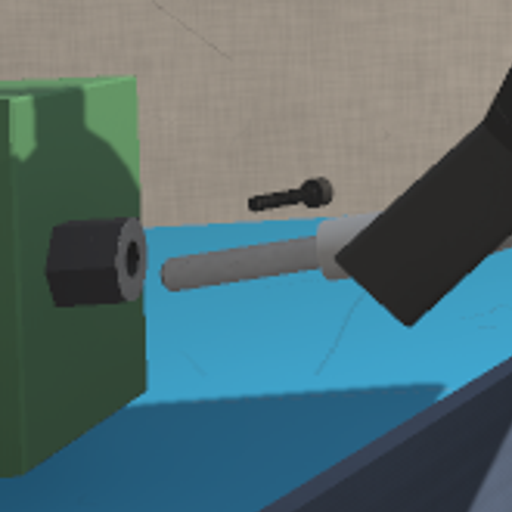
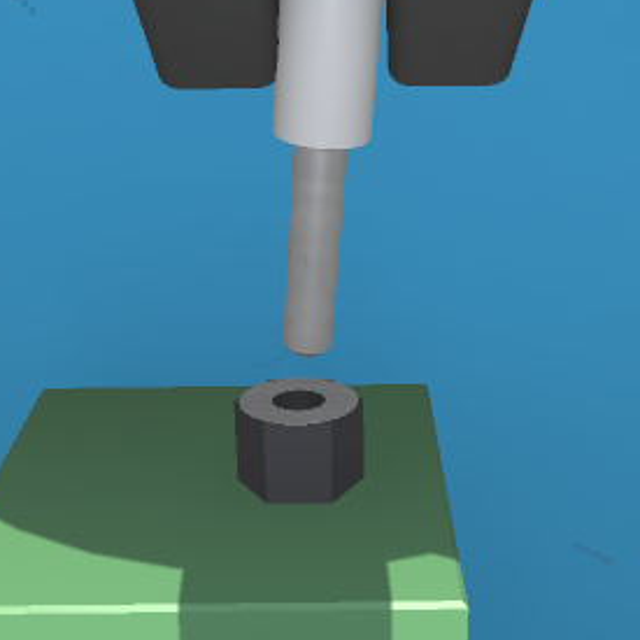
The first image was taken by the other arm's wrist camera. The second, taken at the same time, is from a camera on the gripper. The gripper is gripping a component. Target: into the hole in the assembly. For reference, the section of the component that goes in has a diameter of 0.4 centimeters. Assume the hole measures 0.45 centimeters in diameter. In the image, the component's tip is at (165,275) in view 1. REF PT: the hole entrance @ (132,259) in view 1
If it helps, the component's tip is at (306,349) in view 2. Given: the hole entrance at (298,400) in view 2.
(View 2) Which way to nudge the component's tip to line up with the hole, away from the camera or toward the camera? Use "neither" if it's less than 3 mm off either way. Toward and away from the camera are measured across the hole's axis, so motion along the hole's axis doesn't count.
neither
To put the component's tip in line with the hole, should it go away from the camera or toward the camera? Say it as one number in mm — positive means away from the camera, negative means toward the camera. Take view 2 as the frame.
-2
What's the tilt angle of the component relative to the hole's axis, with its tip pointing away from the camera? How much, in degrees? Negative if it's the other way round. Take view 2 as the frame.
6
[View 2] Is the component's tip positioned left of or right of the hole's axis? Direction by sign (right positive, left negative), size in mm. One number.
1
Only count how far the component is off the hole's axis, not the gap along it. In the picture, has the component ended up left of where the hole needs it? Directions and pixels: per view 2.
No
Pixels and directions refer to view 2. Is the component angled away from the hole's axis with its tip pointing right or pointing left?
Left
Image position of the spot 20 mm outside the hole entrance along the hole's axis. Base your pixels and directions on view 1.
(318,247)
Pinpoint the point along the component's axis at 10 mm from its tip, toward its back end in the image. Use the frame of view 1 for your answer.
(256,261)
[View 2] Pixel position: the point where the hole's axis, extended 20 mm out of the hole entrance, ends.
(292,154)
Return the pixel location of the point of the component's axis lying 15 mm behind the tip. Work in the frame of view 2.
(319,172)
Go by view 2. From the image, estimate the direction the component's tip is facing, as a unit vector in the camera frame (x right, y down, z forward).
[-0.08, 0.84, 0.54]
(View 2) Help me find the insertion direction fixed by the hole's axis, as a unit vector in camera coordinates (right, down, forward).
[0.01, 0.90, 0.45]
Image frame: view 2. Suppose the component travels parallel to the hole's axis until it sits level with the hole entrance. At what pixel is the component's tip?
(307,390)
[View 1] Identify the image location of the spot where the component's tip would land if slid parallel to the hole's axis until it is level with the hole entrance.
(130,278)
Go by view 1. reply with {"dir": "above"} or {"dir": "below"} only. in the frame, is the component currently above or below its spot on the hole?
{"dir": "below"}
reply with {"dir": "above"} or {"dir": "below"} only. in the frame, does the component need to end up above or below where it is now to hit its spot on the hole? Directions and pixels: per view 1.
{"dir": "above"}
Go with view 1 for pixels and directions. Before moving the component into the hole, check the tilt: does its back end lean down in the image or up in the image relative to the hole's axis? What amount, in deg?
6° up
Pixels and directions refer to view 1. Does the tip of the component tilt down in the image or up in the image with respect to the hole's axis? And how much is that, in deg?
6° down
